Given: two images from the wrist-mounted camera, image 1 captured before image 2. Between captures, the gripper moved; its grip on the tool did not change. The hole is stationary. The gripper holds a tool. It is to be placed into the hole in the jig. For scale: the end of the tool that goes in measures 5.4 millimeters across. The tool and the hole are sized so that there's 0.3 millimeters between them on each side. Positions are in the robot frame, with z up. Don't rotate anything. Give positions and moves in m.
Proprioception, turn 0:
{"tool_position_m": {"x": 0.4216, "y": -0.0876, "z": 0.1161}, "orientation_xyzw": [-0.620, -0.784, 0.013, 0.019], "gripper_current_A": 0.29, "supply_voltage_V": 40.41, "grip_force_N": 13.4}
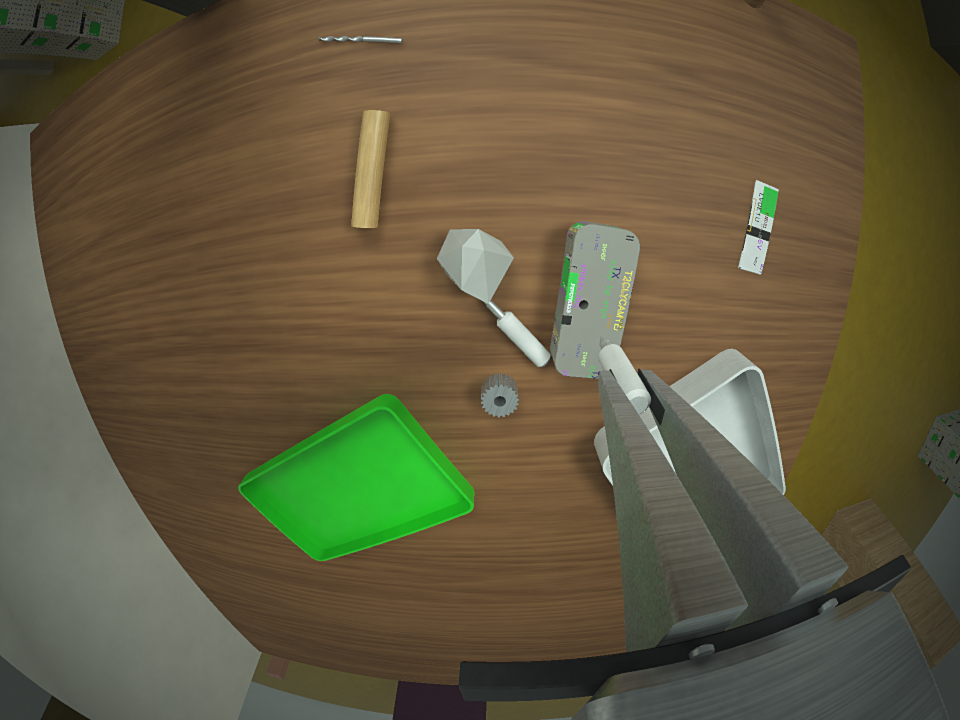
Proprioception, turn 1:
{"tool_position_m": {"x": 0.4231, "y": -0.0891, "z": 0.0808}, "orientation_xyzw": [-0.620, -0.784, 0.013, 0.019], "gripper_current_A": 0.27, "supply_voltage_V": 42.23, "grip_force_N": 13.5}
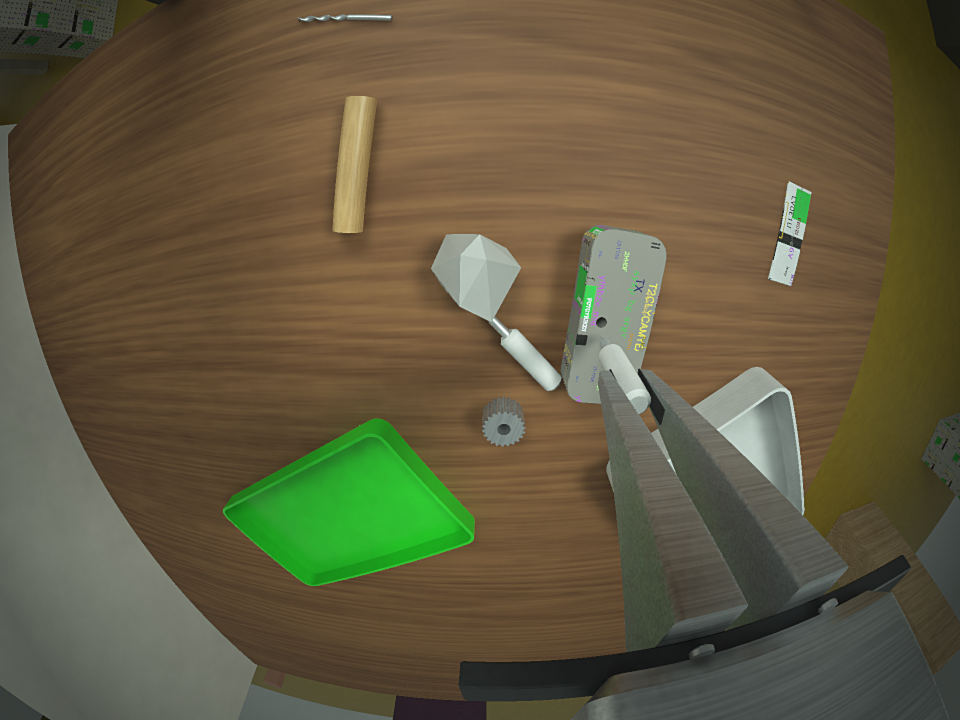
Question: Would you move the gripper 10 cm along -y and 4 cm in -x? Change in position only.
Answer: {"x": -0.0400, "y": -0.1000, "z": 0.0000}
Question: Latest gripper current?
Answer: 0.27 A
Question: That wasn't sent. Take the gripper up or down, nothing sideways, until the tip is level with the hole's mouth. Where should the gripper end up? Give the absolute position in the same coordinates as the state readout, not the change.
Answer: {"x": 0.4231, "y": -0.0891, "z": 0.0794}
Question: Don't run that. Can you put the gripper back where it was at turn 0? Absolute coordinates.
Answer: {"x": 0.4216, "y": -0.0876, "z": 0.1161}
